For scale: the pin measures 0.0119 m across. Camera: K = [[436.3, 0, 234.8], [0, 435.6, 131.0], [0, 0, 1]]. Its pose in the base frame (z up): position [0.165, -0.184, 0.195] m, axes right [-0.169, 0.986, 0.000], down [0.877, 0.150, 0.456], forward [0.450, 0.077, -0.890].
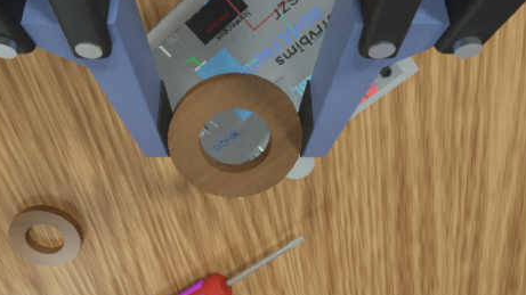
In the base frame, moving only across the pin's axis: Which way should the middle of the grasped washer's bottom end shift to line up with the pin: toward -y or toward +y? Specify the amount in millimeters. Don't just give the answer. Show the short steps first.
Move to the right ≈ 17.8 mm, along [-0.31, 0.95, 0.00]
Move away from the viewer ≈ 13.9 mm, along [0.95, 0.31, 0.00]
y: 17.8 × 0.95 + 13.9 × 0.31 = 21.2 mm
Answer: +y, 21.2 mm
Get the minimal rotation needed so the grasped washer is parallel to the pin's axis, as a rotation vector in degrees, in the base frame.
[3, 1, 0]
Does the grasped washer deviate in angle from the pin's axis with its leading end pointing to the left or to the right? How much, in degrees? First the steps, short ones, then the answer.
Leading end at (234,134)
10 mm back along its center line: (236,150)
If it were straight, that would be at (234,150)
The difference has a component of 1.7 px to the right
At about 3.49 px/mm, that's 1.7 / 3.49 = 0.5 mm
Its tail end leans asin(0.5 / 10) = 3° that way, so its leading end points to the left
Answer: left, 3°
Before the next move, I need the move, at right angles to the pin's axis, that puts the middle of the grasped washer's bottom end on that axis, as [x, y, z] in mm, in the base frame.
[7.7, 21.2, 0.0]
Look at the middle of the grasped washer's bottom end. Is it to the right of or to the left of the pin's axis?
left
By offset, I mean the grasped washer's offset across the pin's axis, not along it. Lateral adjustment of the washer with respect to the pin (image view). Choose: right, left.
Right
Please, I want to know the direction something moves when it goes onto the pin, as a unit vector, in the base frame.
[0.00, 0.00, -1.00]
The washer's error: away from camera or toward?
Toward the camera.
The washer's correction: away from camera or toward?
Away from the camera.
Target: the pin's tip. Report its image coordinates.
(296,163)
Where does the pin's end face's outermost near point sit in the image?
(294,147)
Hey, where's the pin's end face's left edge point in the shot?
(277,165)
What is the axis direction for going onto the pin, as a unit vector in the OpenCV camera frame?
[0.00, -0.46, 0.89]
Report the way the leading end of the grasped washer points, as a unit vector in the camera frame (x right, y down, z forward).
[-0.05, -0.45, 0.89]
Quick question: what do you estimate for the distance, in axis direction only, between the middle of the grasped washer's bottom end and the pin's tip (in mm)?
1.1 mm
